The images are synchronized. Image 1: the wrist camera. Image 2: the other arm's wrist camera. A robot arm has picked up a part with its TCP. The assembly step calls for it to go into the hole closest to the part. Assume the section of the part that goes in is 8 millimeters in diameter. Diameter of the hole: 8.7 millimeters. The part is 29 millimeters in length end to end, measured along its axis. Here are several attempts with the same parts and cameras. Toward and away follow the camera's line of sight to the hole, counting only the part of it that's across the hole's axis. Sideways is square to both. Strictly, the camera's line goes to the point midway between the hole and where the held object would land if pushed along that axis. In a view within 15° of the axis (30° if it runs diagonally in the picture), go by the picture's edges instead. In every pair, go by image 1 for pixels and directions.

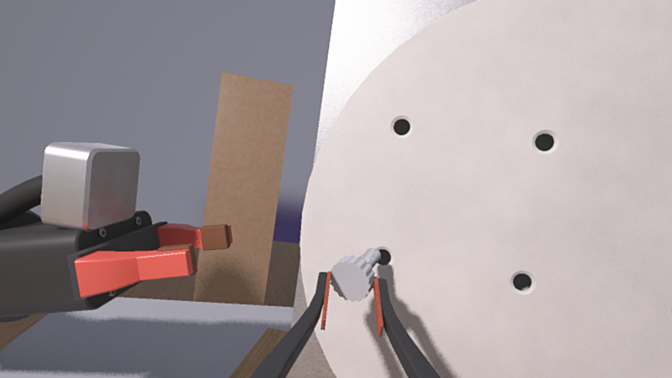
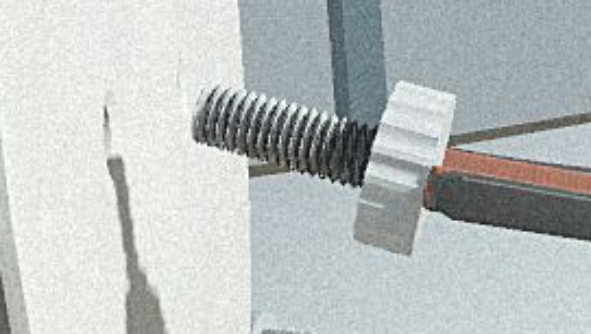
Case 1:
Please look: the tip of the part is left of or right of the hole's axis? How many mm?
3 mm left
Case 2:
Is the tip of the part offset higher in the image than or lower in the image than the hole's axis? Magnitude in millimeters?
3 mm higher
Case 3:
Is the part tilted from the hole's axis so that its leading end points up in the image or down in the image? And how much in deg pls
16 deg up

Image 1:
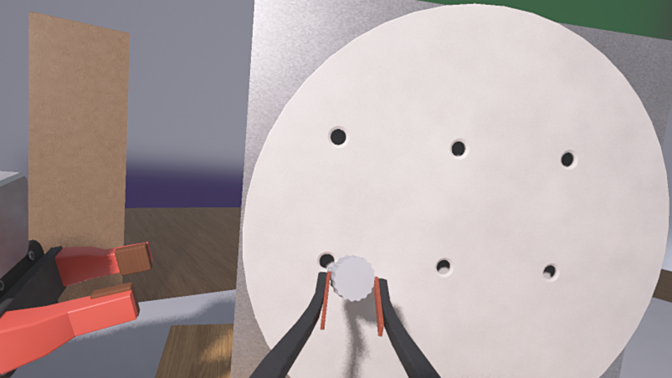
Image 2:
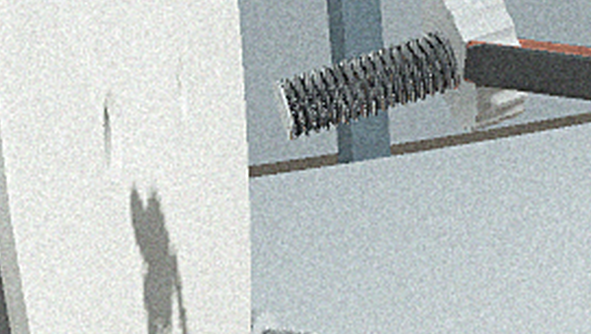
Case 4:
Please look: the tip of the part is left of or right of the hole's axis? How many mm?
1 mm right
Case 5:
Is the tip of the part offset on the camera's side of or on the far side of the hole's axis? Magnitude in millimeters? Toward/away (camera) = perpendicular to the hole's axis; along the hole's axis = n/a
1 mm to the camera's side
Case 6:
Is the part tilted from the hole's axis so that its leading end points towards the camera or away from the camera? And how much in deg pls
6 deg away

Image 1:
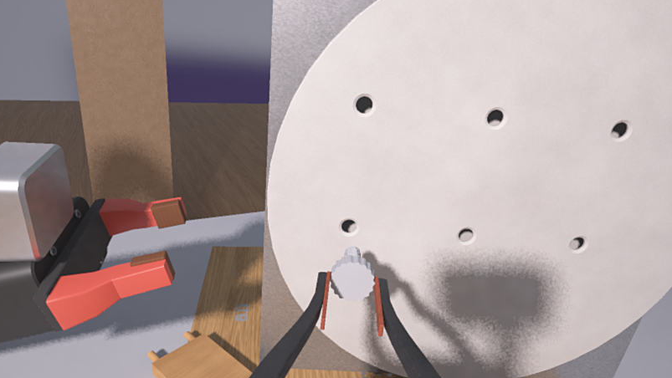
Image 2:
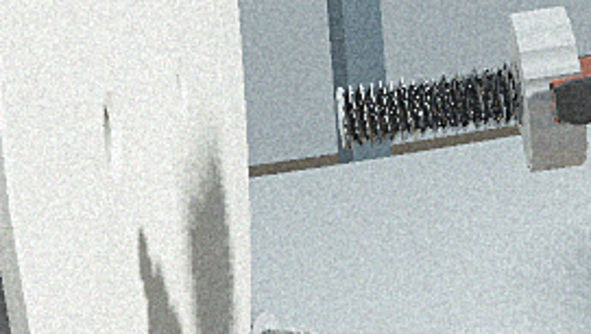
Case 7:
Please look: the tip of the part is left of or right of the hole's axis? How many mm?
0 mm
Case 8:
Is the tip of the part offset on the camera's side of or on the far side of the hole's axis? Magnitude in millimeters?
0 mm
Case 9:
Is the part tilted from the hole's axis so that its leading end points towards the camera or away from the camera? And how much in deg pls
5 deg away

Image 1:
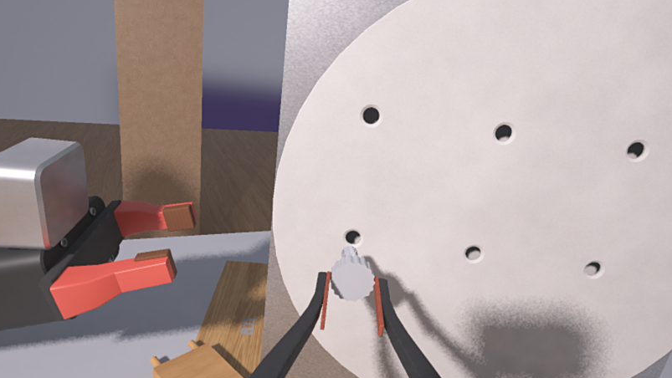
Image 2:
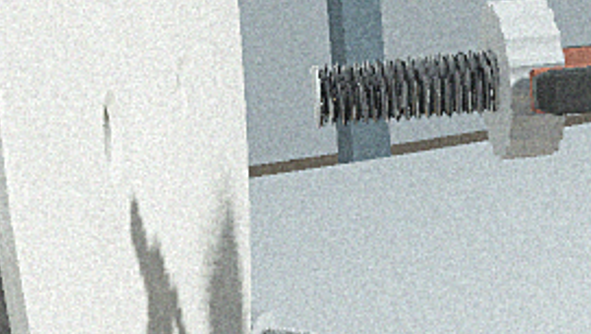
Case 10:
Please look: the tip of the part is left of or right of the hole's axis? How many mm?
2 mm left
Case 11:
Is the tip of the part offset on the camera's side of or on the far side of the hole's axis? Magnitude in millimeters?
4 mm to the camera's side
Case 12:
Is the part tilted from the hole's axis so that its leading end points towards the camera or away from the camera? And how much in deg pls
0 deg

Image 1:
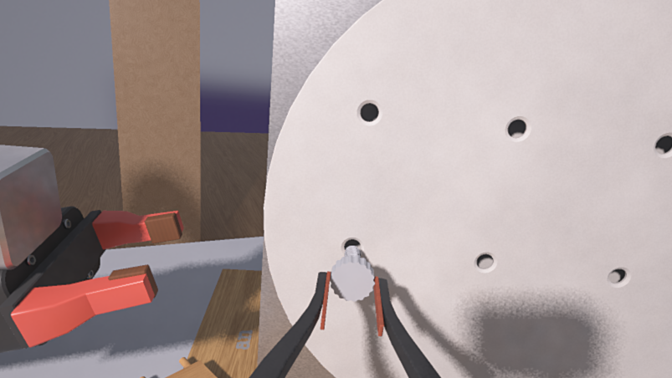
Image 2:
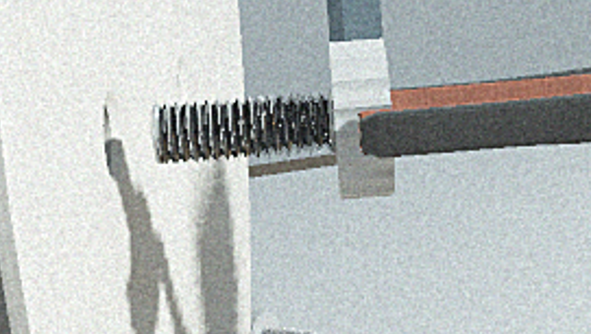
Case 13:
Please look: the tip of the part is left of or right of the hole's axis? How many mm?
0 mm
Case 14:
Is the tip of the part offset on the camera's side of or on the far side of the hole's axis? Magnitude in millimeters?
0 mm
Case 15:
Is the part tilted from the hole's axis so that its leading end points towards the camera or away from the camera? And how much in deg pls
0 deg
